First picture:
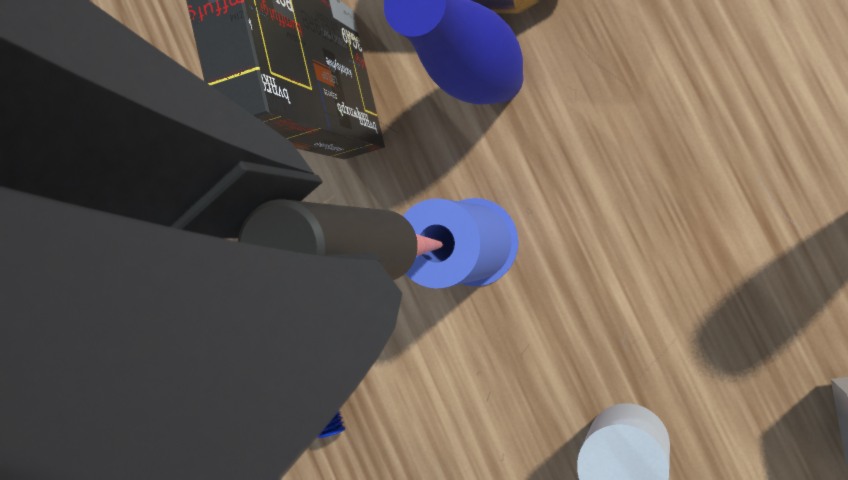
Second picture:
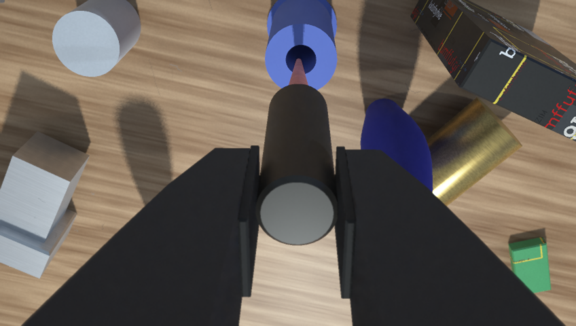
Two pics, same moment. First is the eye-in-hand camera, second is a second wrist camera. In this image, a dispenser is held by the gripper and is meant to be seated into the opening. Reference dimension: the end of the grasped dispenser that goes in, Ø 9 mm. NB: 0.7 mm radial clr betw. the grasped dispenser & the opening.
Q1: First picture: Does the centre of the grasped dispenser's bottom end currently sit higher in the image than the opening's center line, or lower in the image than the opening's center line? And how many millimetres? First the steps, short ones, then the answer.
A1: Tip at (439, 244), opening at (436, 243)
Gap along the axis ≈ 0.2 mm
Pushed straight in, it lands at (439, 244)
Its miss has a component of 1.4 px toward the bottom of the picture
Scale that way ≈ 3.69 px/mm
Offset = 1.4 / 3.69 = 0.4 mm
So: 0.4 mm lower
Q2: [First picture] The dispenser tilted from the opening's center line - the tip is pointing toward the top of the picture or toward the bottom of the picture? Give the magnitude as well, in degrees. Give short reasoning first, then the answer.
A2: Tip at (439, 244)
50 mm back along its center line: (375, 245)
If it were straight, that would be at (376, 247)
The difference has a component of 1.4 px toward the top of the picture
At about 4.67 px/mm, that's 1.4 / 4.67 = 0.3 mm
Its rear end leans asin(0.3 / 50) = 0° that way
So: 0°
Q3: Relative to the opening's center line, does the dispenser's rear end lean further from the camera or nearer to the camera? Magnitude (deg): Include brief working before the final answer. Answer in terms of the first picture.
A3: If it were straight, the dispenser would be seen about 15° from end-on
It's seen about 16° from end-on
Its rear end leans 16 - 15 = 1° further from the camera, so its tip points nearer to the camera
So: 1° further
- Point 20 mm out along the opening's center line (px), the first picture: (414, 244)
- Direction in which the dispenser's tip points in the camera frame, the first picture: [0.29, 0.00, 0.96]
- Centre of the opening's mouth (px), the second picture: (301, 59)
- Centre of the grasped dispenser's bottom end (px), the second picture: (298, 61)
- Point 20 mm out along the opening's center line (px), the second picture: (300, 79)
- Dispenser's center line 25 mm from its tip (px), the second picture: (298, 86)
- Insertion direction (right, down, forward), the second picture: [0.03, -0.46, 0.89]
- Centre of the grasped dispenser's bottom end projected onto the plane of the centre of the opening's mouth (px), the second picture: (298, 61)
